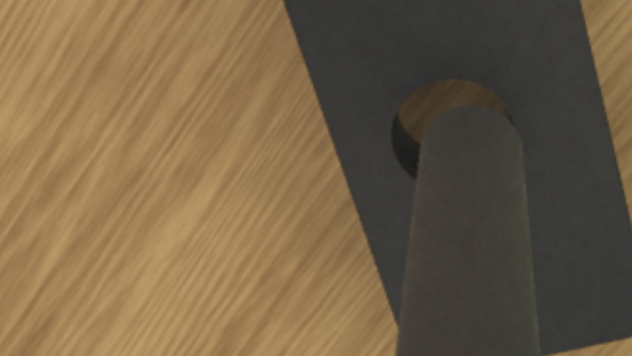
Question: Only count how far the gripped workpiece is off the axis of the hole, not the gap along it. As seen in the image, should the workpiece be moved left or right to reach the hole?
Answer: Left
